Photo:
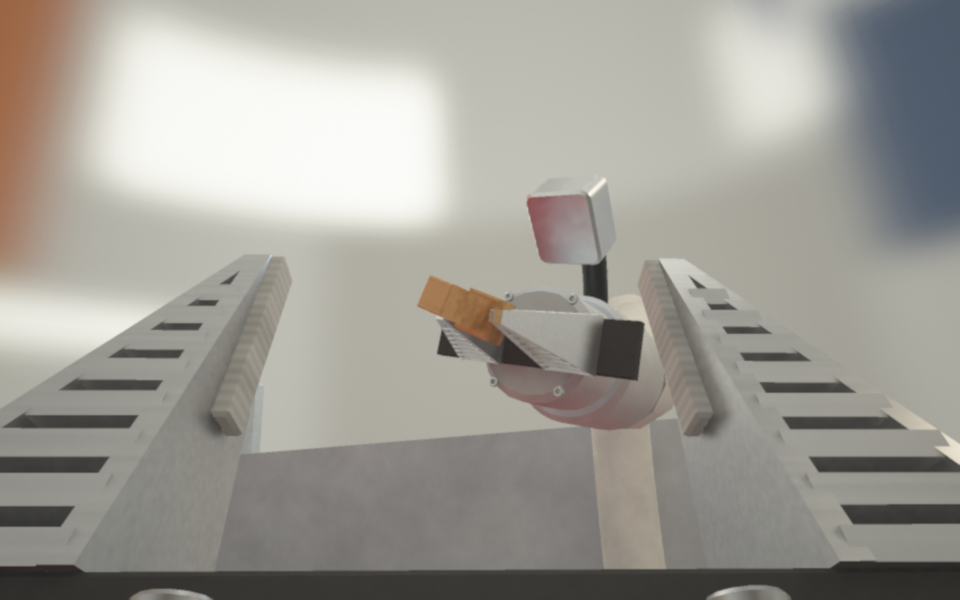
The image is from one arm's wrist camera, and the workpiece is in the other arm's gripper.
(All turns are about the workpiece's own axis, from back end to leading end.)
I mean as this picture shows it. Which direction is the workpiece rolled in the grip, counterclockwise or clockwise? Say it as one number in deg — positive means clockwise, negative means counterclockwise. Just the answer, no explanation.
15
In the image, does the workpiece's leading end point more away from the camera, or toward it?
Toward
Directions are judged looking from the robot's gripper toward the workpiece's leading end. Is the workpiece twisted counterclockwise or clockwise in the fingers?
Counterclockwise
